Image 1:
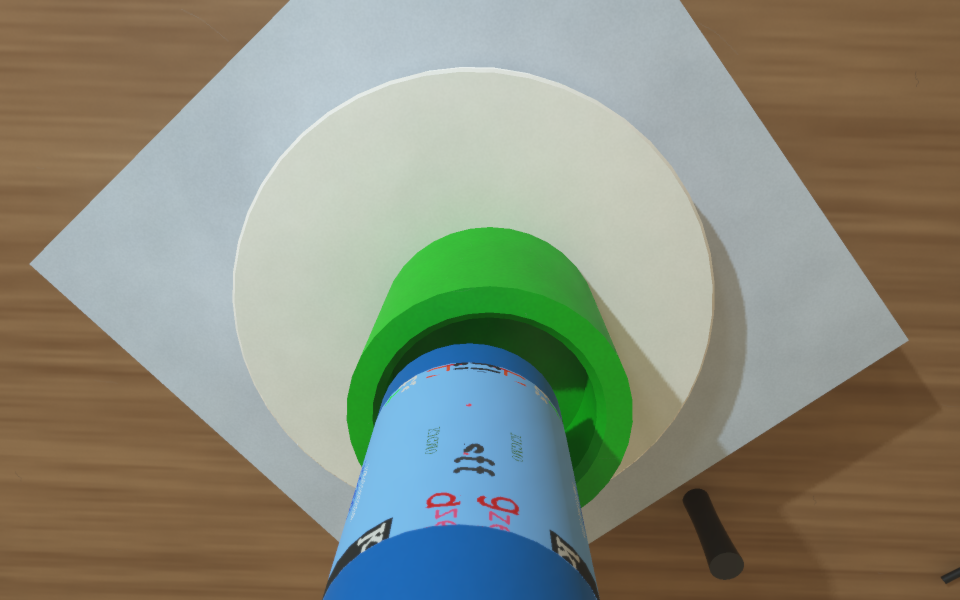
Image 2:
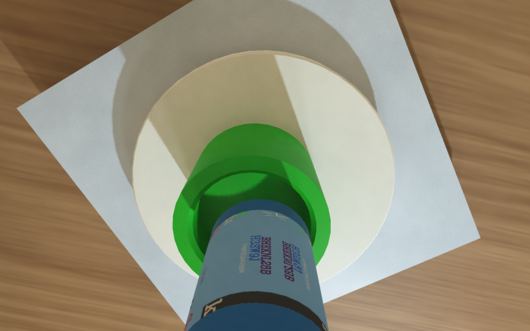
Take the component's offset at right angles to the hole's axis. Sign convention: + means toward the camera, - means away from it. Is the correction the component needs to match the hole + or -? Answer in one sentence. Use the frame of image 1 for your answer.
The correction is -.
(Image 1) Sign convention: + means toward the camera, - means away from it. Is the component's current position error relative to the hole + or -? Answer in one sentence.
The error is +.
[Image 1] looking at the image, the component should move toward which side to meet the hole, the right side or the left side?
the right side
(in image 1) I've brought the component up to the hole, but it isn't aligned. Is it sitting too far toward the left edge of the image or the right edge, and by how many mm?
The left edge, 4 mm
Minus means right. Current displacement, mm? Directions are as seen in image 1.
4 mm
